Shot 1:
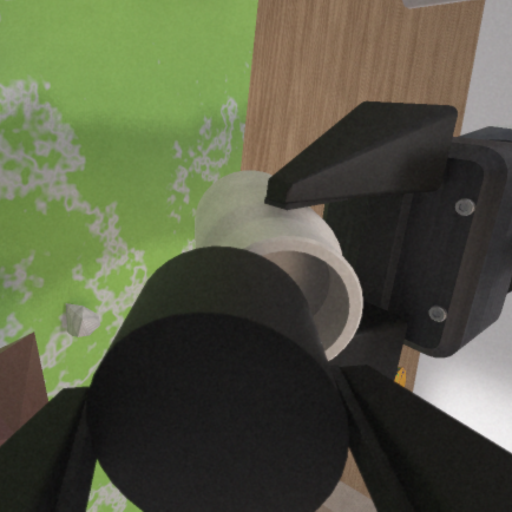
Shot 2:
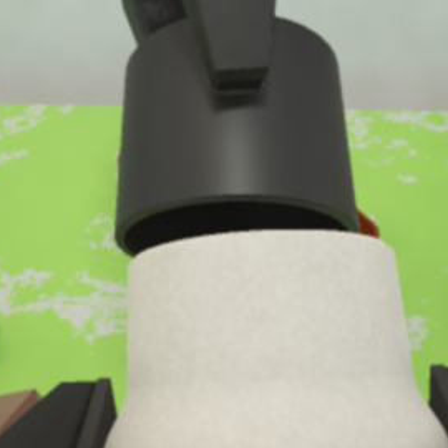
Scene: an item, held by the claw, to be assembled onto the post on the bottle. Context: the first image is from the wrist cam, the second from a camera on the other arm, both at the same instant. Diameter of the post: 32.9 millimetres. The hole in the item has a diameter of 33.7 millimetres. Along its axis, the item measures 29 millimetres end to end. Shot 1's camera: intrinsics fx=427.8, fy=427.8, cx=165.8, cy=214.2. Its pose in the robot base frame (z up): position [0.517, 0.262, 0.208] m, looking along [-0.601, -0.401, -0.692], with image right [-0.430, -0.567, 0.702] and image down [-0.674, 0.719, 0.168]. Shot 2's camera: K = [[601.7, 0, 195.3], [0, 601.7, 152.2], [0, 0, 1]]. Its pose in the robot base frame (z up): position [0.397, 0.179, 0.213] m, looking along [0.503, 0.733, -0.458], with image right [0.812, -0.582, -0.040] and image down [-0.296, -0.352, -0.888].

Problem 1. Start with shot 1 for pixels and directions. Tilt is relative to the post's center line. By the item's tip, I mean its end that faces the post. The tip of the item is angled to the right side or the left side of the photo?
It is angled to the right side.
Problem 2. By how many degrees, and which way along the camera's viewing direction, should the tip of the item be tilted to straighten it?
3.7° toward the camera
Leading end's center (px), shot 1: [220, 330]
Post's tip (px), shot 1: [284, 310]
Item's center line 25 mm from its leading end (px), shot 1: [212, 412]
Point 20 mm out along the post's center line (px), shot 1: [309, 366]
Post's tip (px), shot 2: [258, 259]
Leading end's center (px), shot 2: [235, 243]
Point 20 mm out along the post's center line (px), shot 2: [247, 115]
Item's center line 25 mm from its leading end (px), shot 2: [231, 102]
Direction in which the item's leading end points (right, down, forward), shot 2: [0.00, 0.89, -0.46]
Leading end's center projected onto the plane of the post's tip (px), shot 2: [237, 278]
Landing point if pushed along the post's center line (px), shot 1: [219, 318]
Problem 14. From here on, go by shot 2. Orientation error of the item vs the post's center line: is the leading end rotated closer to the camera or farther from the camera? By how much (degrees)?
Closer, 6.4°
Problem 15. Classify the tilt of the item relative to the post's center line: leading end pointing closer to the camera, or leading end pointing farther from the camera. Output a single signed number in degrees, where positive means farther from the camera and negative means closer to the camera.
-6.4
